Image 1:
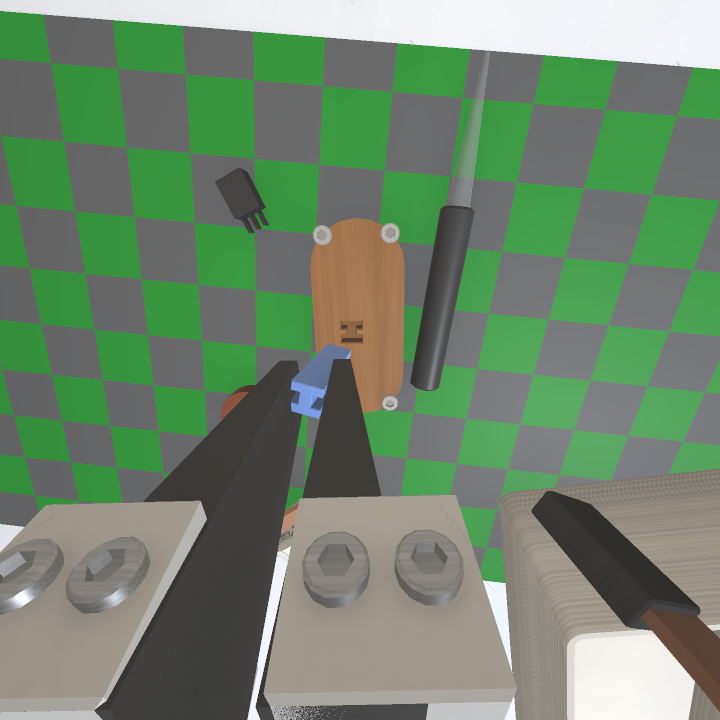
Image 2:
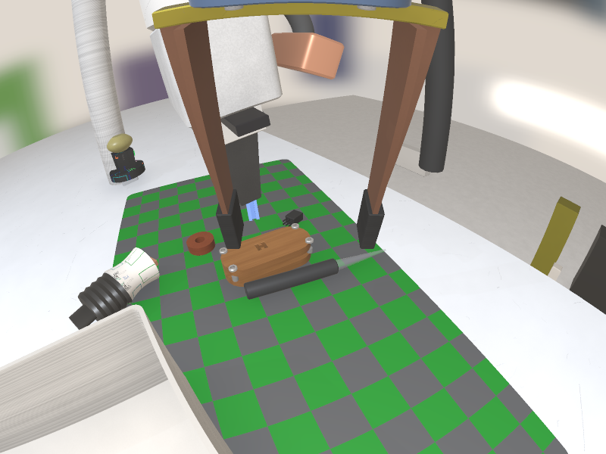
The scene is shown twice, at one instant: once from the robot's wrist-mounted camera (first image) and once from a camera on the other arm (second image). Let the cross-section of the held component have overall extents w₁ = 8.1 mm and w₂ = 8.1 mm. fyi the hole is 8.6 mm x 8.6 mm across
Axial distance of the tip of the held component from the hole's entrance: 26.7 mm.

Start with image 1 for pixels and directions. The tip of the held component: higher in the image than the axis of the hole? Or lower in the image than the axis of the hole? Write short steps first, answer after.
Tip at (337, 357), hole at (351, 332)
Gap along the axis ≈ 26.7 mm
Pushed straight in, it lands at (345, 337)
Its miss has a component of 5.3 px down in the image
Scale that way ≈ 2.42 px/mm
Offset = 5.3 / 2.42 = 2.2 mm
=> lower
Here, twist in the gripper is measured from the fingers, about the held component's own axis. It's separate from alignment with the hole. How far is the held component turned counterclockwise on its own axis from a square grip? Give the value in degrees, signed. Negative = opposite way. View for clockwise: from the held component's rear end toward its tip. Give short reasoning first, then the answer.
Across its tip, its midline runs from (325, 354) to (349, 360)
Square in the fingers, that would run from (325, 357) to (349, 358)
So it's rolled about 14° clockwise
=> -14
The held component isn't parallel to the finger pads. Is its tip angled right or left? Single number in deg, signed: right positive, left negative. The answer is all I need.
+10
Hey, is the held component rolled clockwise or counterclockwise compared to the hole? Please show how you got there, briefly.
Across its tip, its midline runs from (325, 354) to (349, 360)
Matched to the hole, that would run from (325, 357) to (349, 358)
So it's rolled about 14° clockwise
=> clockwise
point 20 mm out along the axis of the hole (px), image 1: (346, 345)
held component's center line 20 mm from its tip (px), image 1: (320, 380)
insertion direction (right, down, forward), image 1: [0.05, -0.31, 0.95]
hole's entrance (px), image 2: (261, 245)
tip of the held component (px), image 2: (253, 218)
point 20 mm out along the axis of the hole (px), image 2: (258, 225)
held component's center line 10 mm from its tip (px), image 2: (251, 206)
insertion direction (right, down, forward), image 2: [0.04, 0.83, 0.56]
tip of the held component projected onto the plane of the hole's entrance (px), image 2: (258, 245)
